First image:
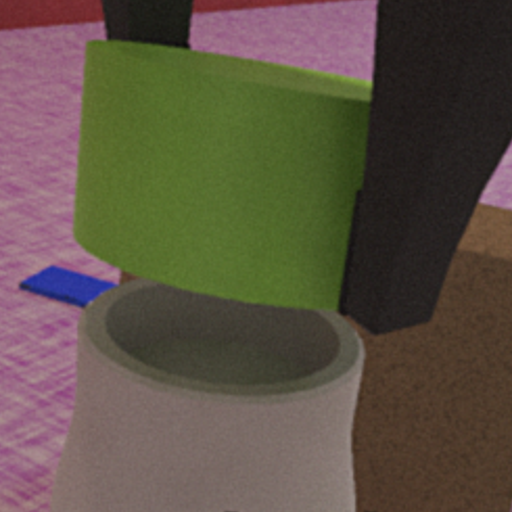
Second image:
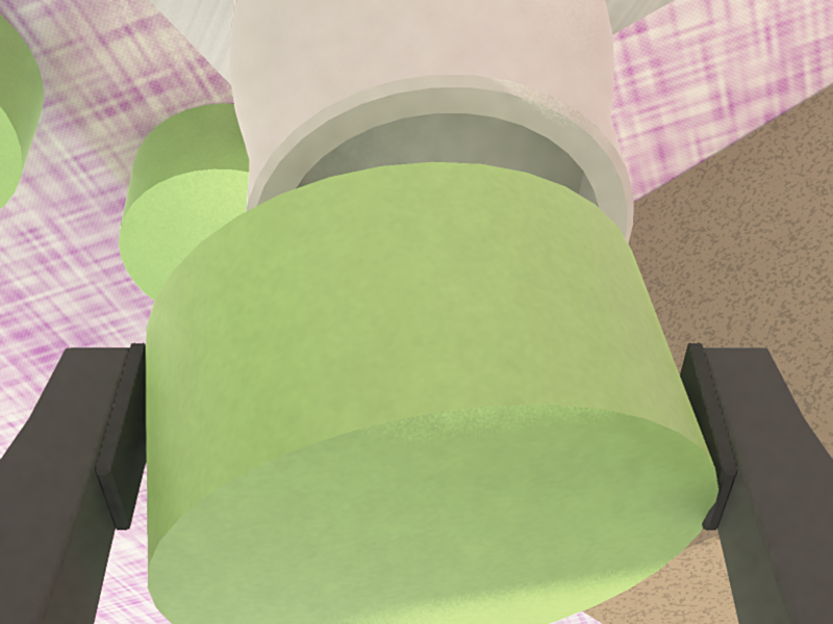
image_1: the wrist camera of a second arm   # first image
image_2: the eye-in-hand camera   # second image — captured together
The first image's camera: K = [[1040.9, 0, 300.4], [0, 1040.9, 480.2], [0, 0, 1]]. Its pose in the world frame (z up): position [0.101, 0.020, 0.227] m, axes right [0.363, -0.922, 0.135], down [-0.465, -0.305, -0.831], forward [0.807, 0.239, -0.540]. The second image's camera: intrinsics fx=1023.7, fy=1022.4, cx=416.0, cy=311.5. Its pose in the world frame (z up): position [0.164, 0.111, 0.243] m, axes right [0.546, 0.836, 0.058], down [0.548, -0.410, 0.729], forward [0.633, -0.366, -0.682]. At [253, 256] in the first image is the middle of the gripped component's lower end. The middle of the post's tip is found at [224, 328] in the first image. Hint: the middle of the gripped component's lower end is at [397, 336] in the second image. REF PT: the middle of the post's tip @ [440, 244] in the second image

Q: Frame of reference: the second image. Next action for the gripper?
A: Swing the gripped component's tail end 6° left and 7° towards the camera, pivoting on its leading end. Move the gripped component 5 mm right. Then push it straight on.
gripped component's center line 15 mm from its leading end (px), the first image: [269, 145]
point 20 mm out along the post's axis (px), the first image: [237, 198]
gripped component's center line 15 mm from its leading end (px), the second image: [421, 466]
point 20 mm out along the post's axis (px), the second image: [456, 384]
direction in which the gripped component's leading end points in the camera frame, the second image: [-0.16, -0.79, 0.59]
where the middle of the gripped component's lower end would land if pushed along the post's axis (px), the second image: [391, 245]
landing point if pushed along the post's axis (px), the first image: [243, 343]
